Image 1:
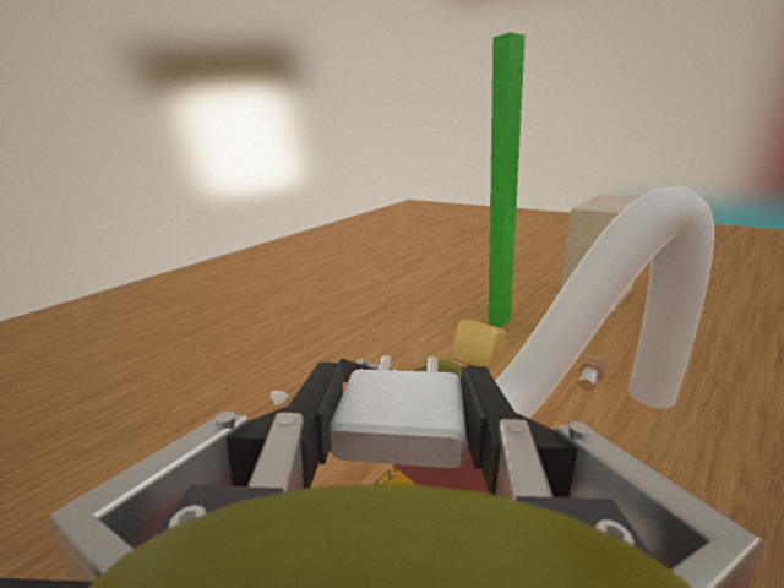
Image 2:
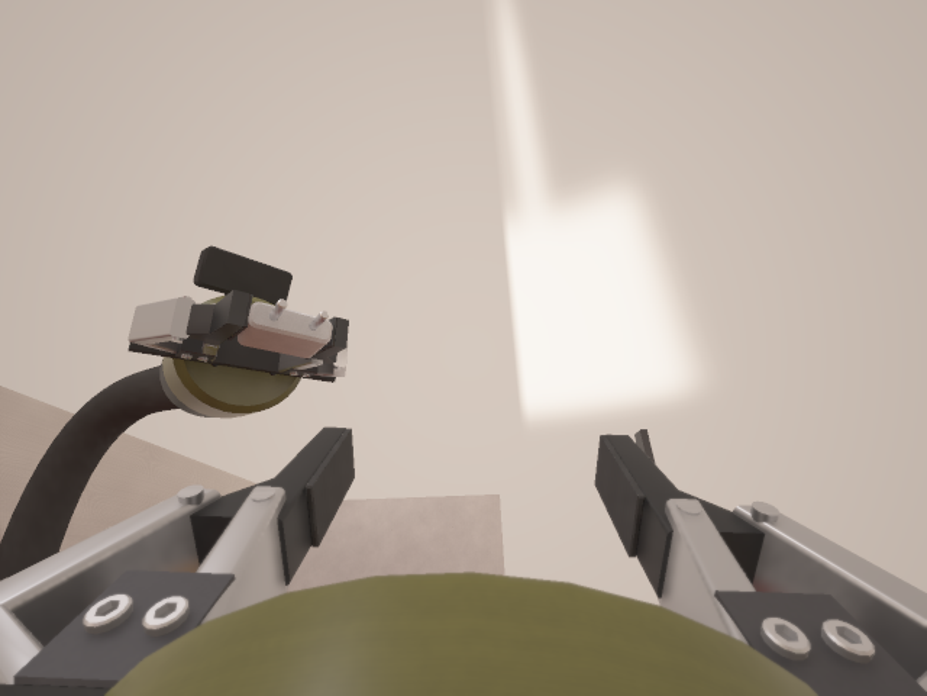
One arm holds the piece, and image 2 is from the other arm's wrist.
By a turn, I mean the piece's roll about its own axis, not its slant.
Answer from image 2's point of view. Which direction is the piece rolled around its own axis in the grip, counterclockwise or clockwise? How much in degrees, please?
2.8° clockwise
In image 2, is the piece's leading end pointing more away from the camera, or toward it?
toward
